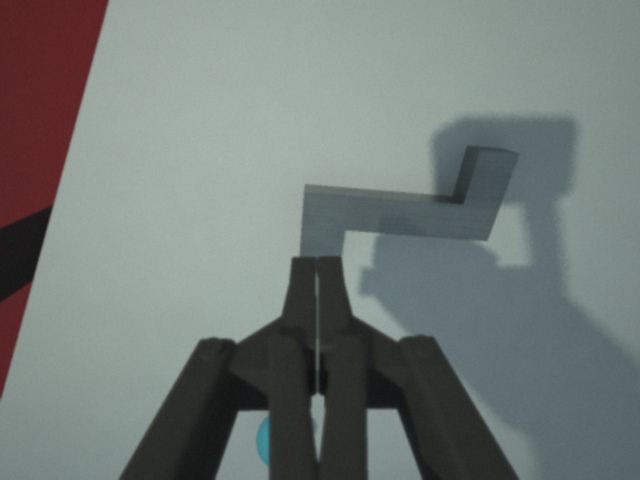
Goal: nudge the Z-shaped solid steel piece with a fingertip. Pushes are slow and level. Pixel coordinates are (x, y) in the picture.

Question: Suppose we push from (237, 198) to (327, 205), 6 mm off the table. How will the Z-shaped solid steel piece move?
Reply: It slides along with almost no turn.
